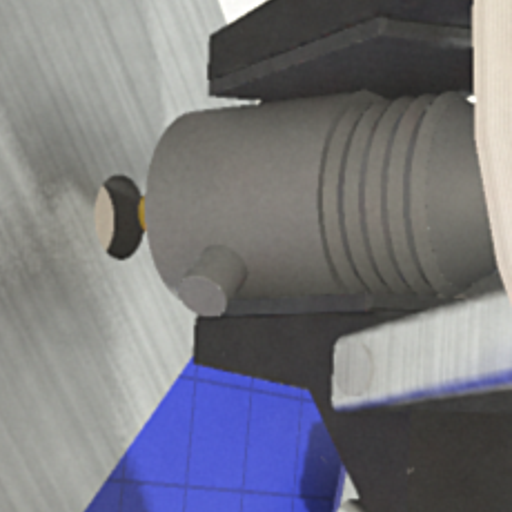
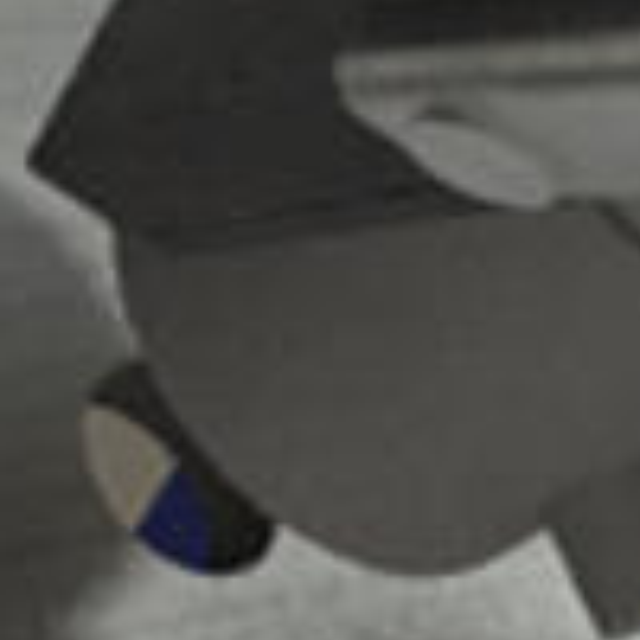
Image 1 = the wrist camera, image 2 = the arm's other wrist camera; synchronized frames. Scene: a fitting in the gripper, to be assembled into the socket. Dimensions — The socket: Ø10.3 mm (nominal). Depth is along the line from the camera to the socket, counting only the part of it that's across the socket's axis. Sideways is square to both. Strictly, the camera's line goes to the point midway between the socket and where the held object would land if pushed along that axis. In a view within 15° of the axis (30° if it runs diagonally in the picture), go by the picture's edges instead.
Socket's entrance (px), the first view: [120, 217]
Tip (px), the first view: [151, 212]
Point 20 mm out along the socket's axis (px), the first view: [278, 206]
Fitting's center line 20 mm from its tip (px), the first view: [315, 202]
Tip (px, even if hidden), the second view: [227, 397]
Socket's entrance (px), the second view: [183, 466]
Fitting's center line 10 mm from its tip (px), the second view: [400, 281]
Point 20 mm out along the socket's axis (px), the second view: [535, 239]
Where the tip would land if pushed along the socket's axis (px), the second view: [179, 429]
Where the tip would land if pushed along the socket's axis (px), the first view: [129, 213]

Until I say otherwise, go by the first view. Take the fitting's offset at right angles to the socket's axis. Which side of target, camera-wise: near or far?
Far.

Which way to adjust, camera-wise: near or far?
Near.

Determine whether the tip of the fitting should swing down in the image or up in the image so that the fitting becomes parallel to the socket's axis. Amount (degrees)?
0.6° down

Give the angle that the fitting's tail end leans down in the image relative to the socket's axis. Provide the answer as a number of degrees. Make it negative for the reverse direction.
0.6

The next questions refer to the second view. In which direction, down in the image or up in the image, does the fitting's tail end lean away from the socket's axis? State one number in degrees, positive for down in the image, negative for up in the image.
-0.4
